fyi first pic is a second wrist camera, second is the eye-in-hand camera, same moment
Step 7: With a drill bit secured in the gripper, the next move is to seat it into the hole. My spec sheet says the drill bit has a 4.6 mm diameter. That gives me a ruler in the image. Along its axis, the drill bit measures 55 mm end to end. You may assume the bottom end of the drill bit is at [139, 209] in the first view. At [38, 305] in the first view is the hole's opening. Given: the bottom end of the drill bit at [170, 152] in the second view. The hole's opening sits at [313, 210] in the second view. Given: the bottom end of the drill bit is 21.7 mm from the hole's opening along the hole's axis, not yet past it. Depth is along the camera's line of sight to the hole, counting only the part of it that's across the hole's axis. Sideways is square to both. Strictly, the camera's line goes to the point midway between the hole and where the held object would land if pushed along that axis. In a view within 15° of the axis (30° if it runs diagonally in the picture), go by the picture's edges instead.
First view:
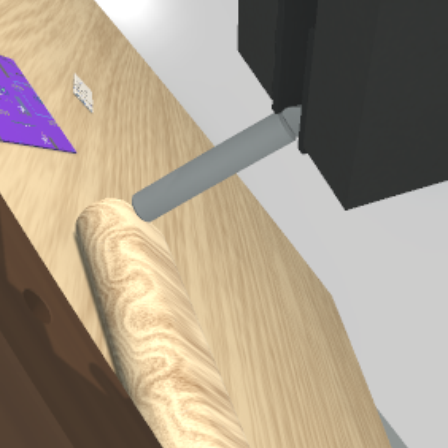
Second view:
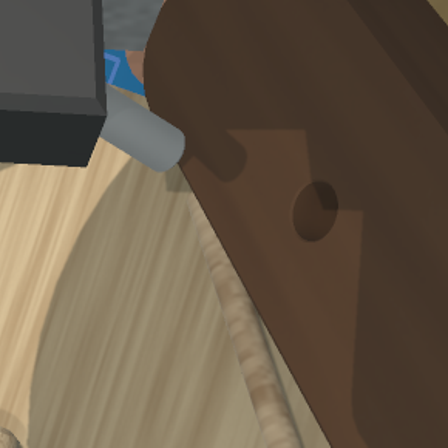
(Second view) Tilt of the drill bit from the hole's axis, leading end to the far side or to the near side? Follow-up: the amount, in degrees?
Near side, 2.6°
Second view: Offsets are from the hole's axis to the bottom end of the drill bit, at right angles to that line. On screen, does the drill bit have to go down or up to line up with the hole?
Down
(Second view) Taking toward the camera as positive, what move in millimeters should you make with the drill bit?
-2.7 mm
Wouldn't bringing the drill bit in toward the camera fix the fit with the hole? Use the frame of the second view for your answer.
No
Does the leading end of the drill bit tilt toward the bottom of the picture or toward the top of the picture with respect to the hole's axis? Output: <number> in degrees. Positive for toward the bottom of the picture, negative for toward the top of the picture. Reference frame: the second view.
+11.1
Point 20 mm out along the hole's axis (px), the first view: [142, 227]
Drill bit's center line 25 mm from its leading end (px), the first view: [292, 122]
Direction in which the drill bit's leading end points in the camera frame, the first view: [-0.82, 0.40, 0.40]
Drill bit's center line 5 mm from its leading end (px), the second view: [132, 128]
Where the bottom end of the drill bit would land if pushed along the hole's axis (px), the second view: [334, 208]
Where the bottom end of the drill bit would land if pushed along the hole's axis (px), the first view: [25, 296]
